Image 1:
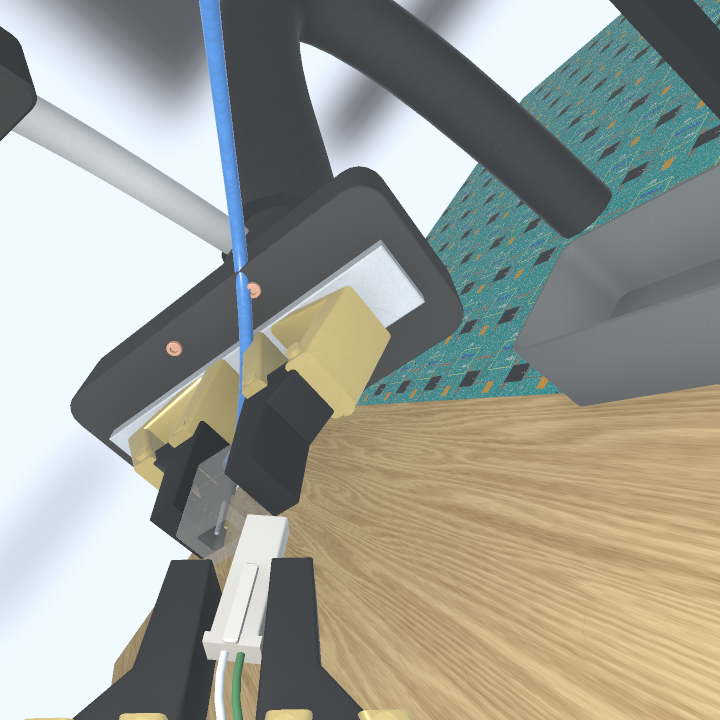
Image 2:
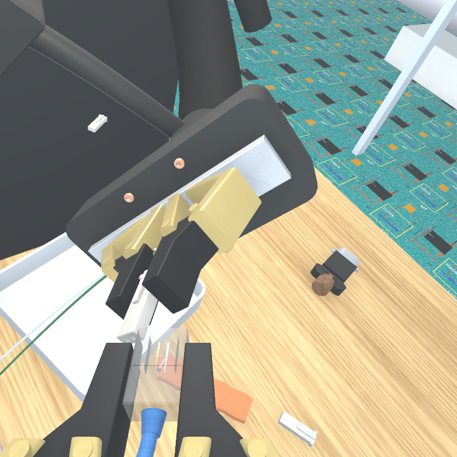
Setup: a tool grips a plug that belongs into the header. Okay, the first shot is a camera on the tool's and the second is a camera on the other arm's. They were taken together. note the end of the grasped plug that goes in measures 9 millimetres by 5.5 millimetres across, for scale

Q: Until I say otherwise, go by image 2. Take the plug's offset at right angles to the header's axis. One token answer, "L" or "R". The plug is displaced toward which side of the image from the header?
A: L
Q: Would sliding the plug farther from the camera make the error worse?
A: Yes
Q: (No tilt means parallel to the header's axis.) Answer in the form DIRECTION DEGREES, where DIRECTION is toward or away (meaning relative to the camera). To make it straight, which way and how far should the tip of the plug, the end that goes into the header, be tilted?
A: toward 2.0
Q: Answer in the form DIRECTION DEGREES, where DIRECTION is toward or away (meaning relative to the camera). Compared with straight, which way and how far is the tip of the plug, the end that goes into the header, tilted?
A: away 2.0
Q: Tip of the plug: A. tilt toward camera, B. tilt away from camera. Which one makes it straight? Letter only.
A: A
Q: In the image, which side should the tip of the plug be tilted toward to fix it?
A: Right
